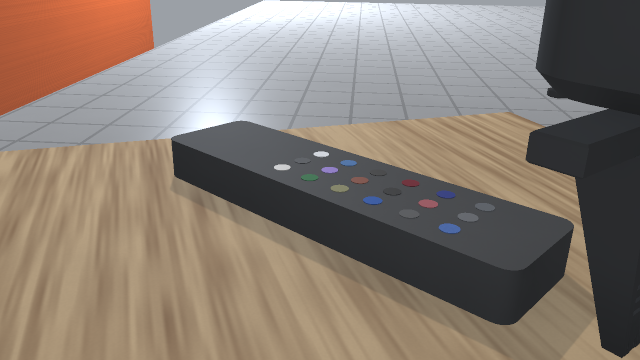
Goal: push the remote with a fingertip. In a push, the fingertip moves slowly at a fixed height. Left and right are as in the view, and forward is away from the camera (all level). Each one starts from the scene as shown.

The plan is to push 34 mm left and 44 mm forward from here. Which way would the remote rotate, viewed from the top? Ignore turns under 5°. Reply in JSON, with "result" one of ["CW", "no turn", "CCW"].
{"result": "no turn"}

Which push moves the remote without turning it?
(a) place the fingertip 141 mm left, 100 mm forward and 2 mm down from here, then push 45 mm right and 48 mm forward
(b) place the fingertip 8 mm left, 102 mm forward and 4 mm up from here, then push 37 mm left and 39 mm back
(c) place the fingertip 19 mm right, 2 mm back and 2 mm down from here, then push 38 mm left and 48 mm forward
(c)

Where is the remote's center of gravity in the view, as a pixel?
(336, 194)

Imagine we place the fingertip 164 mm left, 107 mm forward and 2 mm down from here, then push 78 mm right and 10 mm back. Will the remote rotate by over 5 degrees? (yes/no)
yes

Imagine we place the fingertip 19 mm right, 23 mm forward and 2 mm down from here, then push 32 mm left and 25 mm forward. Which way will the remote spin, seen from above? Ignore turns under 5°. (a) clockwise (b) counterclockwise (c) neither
c

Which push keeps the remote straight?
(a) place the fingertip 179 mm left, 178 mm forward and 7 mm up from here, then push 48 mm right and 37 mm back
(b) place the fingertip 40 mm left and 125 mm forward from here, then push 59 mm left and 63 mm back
(a)

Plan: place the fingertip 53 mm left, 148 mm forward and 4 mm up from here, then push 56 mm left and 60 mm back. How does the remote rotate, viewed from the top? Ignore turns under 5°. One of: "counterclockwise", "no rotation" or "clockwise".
counterclockwise

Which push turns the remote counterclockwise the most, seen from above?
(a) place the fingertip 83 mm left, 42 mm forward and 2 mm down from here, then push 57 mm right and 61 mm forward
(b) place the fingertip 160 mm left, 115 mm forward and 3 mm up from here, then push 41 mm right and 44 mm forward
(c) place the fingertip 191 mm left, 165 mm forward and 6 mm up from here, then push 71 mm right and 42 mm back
(a)

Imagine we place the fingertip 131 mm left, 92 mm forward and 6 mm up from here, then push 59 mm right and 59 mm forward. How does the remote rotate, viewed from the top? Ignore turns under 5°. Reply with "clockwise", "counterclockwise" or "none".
clockwise
